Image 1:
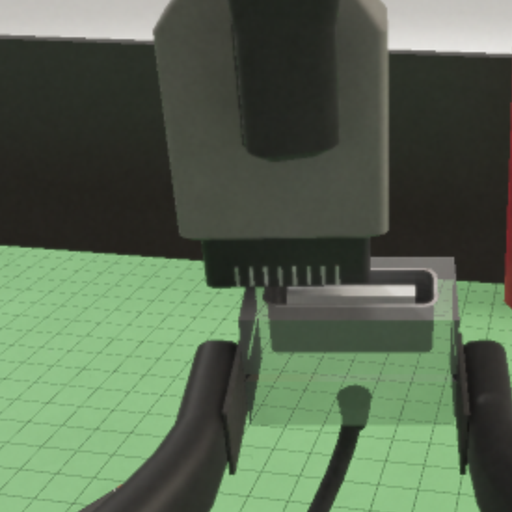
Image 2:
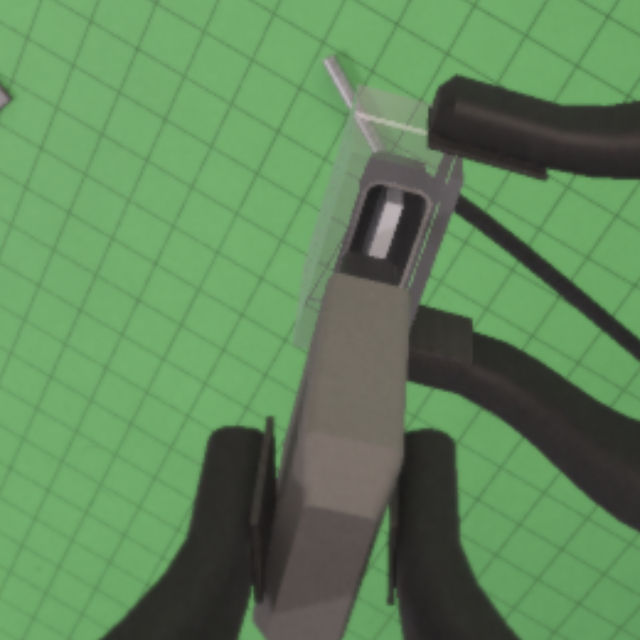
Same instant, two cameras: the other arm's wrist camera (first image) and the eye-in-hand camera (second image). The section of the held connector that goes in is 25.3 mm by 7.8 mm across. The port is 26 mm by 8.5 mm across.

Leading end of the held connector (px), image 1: [290, 272]
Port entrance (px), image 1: [351, 286]
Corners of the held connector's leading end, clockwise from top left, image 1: [212, 260], [370, 257], [370, 286], [205, 289]
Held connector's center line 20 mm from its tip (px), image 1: [282, 161]
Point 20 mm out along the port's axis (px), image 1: [348, 179]
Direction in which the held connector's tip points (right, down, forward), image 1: [-0.01, 0.88, 0.48]
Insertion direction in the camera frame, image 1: [-0.01, 0.86, 0.51]
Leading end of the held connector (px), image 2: [350, 327]
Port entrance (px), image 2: [374, 266]
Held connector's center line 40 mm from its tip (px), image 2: [325, 529]
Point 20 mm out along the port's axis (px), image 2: [370, 352]
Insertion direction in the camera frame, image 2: [-0.01, -0.49, 0.87]
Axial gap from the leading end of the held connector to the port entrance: 2.1 mm
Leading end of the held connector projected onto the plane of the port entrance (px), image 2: [351, 319]
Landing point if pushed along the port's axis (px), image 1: [290, 283]

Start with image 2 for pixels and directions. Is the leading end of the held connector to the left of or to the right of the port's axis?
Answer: Left

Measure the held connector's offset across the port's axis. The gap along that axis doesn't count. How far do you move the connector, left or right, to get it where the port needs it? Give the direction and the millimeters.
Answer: 2.9 mm right

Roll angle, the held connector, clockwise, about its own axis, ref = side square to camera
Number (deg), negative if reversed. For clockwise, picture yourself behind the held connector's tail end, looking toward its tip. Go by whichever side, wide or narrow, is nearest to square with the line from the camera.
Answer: 7

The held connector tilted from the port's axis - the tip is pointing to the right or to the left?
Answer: Right

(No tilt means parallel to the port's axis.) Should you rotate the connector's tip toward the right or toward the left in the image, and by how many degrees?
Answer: Toward the left, 2°

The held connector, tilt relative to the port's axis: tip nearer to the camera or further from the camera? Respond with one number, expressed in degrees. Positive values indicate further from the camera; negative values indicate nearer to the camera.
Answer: 1

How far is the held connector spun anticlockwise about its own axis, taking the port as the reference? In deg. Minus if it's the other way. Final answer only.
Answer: 2

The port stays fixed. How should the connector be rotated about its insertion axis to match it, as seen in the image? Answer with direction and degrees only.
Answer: clockwise 2 degrees

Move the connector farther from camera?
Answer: No

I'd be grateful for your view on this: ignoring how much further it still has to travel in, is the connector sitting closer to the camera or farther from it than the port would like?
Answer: farther

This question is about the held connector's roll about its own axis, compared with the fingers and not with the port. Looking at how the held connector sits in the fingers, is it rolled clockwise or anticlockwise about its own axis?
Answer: Clockwise
